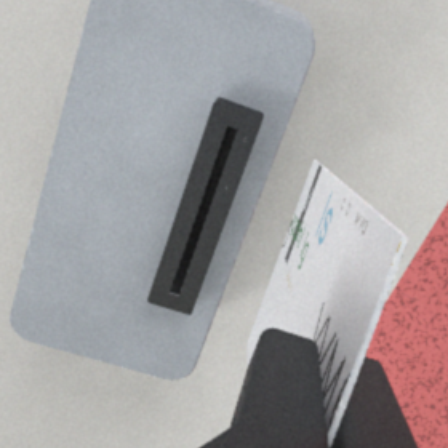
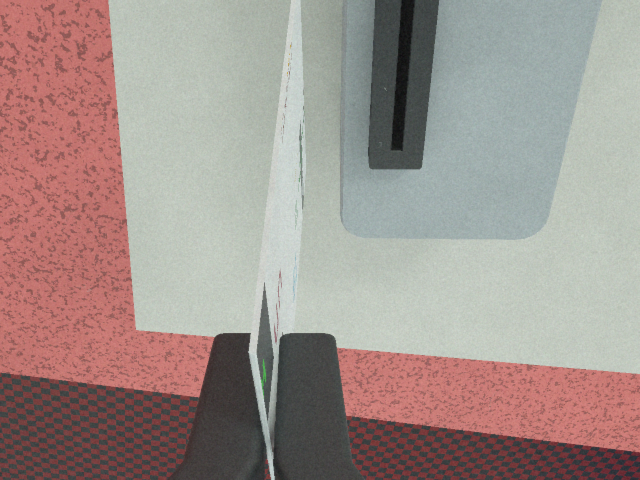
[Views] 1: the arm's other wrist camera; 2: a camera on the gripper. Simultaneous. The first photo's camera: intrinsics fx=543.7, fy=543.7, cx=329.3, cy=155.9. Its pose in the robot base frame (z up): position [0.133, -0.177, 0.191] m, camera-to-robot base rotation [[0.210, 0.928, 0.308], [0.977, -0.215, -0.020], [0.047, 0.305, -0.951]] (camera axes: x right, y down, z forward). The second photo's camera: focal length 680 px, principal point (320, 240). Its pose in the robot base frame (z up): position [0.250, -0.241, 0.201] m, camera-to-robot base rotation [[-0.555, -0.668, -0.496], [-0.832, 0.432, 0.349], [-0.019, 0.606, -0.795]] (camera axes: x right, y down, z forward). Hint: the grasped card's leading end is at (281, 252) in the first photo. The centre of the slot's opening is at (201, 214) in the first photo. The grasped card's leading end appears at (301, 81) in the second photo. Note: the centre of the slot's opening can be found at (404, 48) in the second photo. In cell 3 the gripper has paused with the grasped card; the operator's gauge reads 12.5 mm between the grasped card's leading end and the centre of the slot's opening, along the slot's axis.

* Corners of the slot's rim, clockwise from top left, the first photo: (227, 126), (237, 129), (178, 295), (169, 292)
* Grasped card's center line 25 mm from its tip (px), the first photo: (288, 281)
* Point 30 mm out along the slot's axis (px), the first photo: (179, 266)
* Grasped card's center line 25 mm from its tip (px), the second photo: (294, 157)
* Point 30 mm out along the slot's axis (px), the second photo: (416, 104)
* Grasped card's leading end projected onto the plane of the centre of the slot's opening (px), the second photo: (303, 59)
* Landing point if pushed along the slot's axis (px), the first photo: (283, 232)

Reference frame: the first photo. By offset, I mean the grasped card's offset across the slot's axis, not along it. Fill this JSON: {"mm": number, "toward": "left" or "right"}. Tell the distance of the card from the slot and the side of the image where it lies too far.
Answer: {"mm": 24.3, "toward": "right"}

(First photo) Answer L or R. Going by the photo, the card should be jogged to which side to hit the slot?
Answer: L

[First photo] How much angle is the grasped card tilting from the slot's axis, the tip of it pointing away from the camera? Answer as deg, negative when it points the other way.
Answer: +13

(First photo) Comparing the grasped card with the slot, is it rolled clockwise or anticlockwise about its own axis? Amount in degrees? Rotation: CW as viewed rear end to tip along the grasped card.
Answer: 0°

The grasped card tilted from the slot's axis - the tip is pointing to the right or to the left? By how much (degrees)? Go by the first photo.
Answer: 3° left

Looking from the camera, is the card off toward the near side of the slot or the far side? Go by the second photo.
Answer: Far side

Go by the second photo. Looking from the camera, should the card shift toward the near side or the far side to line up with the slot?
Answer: Near side

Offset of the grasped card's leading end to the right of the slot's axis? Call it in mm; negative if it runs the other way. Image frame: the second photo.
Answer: -24.3

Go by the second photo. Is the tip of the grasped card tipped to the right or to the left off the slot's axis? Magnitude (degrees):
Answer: 2° right

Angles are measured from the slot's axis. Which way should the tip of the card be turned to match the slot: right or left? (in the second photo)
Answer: Left
